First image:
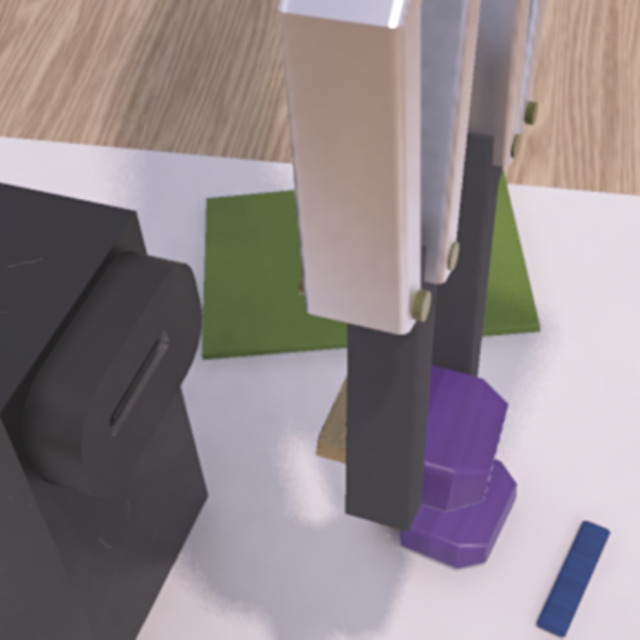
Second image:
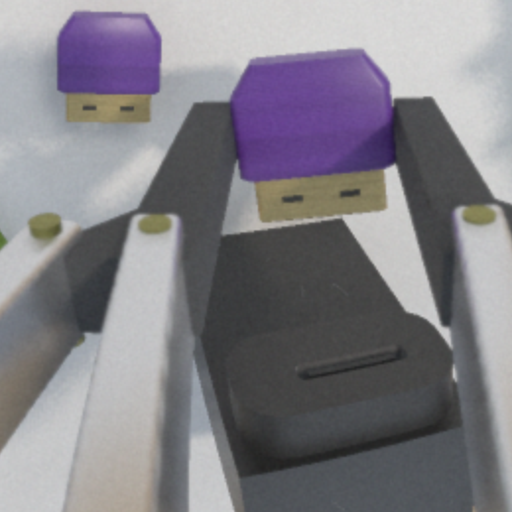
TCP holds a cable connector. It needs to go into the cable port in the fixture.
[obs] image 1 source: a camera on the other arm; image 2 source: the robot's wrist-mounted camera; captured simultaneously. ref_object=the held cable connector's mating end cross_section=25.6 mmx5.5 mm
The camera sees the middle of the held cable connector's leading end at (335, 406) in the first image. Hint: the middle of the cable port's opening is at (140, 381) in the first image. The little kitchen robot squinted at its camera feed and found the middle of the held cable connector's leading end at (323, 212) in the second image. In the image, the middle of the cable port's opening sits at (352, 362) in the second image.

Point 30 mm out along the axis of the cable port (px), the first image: (275, 416)
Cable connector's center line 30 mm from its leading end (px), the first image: (486, 448)
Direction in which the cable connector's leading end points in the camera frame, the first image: [-0.94, -0.23, 0.24]
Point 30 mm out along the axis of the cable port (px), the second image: (350, 251)
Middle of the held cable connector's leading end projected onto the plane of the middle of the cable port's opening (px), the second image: (329, 368)
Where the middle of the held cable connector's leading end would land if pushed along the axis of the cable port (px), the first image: (151, 359)

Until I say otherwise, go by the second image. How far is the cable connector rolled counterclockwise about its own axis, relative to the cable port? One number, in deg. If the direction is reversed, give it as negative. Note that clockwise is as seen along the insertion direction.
-15

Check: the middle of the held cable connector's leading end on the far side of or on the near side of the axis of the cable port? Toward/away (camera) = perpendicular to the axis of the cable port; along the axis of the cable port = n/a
Near side

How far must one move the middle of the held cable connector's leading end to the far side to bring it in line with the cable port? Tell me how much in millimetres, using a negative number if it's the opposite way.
2

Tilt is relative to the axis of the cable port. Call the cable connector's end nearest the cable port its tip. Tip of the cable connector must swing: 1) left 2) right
1

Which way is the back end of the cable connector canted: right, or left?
It's canted left.

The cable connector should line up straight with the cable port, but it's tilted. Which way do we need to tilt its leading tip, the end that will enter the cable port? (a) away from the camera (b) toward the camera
a
